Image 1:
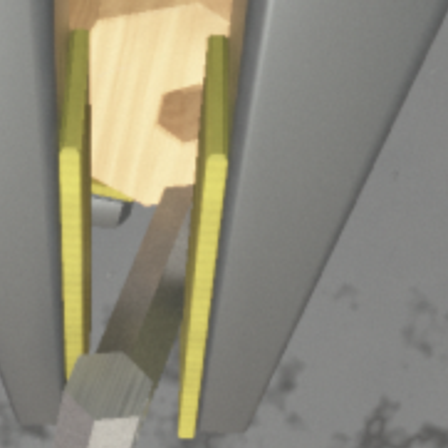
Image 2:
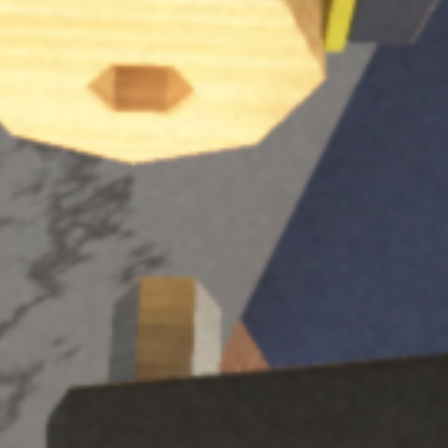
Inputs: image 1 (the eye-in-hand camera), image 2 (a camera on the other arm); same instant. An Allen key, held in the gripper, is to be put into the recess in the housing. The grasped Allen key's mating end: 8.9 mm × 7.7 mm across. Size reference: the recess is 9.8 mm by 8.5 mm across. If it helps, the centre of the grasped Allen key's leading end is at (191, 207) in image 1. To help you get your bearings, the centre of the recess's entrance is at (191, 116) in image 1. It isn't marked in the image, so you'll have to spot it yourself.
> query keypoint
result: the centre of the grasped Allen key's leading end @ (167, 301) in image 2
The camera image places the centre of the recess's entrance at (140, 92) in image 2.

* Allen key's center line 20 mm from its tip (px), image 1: (145, 323)
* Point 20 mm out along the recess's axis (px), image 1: (189, 223)
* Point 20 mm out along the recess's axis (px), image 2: (133, 298)
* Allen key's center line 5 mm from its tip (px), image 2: (165, 350)
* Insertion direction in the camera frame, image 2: [0.03, -0.89, 0.45]
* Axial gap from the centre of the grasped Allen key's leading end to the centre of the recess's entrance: 20 mm
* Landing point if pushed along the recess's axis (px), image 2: (173, 91)
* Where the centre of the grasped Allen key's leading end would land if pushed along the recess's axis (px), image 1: (193, 97)
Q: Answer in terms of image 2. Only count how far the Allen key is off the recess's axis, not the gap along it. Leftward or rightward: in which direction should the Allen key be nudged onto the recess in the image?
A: Leftward
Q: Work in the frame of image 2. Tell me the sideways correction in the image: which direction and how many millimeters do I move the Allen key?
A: Left, 3 mm
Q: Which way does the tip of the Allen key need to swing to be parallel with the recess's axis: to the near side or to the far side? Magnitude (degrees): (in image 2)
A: 15° to the near side
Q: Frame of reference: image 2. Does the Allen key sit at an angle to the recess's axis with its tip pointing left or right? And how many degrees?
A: 1° right
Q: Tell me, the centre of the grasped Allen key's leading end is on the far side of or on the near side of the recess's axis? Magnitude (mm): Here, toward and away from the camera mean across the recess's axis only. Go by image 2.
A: 0 mm
